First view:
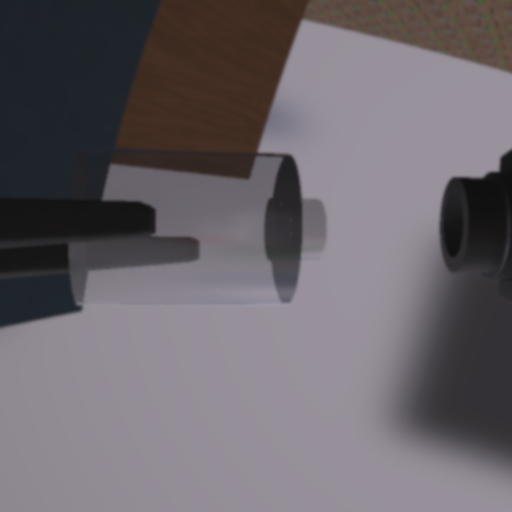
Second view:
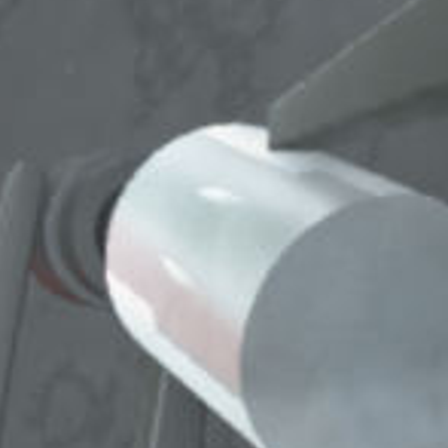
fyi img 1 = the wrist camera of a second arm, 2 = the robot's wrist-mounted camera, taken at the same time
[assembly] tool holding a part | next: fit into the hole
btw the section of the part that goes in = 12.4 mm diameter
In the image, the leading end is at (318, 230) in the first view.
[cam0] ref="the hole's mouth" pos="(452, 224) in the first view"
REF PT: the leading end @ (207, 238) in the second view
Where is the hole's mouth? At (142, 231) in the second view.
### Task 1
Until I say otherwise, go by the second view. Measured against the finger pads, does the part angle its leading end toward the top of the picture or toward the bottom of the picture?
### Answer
up

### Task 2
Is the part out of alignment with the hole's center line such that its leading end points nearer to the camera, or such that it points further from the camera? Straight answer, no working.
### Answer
further

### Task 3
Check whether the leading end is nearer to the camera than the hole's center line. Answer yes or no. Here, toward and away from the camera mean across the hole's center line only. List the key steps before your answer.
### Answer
The second view: leading end at (207, 238), hole at (142, 231)
The first view: leading end at (318, 230), hole at (452, 224)
Let g be the gap along the axis, d the offset away from the second view's camera, and s the offset downward in the second view
s ≈ 0.4 mm
In the second view it looks 8.0 mm out along the axis: 0.33 g + 0.94 d = 8.0
In the first view it looks 27.1 mm out along the axis: 0.95 g + 0.05 d - 0.29 s = 27.1
Solving: g = 28.7 mm, d = -1.6 mm
Answer: yes

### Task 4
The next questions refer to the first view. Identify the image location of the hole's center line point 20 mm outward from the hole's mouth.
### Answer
(360, 223)

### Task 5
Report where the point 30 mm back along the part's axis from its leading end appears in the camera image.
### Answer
(169, 227)

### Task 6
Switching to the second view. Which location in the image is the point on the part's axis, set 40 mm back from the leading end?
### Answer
(347, 326)

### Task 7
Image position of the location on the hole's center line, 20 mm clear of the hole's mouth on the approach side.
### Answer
(194, 234)

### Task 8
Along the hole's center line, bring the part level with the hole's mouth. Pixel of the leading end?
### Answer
(131, 234)

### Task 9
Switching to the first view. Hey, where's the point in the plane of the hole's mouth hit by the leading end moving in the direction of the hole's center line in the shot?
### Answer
(453, 231)

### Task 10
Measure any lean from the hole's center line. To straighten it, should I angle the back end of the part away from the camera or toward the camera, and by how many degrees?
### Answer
Away from the camera, 11 degrees

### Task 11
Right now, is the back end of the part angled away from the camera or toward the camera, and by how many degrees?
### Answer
Toward the camera, 11 degrees

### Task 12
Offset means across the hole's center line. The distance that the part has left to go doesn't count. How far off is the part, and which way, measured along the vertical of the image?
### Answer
1.5 mm toward the bottom
